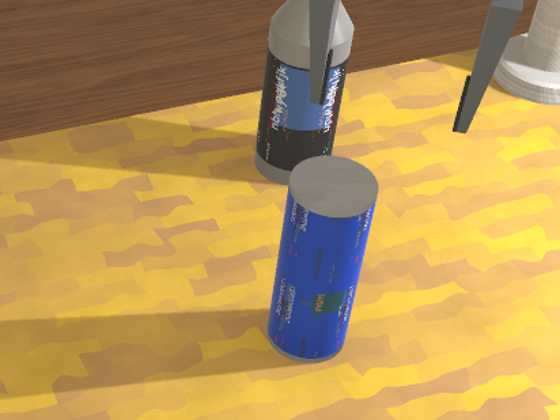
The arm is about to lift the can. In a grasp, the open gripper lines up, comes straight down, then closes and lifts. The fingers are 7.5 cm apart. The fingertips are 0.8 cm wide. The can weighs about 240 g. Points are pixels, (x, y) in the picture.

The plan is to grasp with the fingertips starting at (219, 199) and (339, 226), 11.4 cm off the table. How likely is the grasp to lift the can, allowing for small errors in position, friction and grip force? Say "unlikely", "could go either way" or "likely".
unlikely
